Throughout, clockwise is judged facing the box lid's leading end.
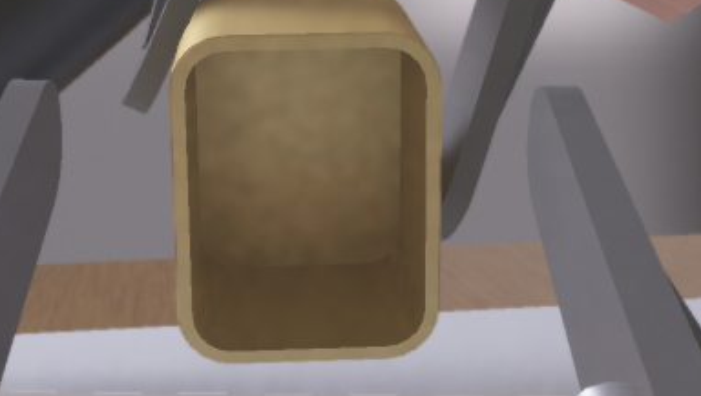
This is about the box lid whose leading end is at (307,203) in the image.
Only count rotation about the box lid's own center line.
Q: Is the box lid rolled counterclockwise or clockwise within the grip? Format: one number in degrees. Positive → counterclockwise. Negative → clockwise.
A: 27
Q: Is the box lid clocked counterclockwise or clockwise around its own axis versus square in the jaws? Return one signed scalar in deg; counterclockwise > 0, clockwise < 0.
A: 27
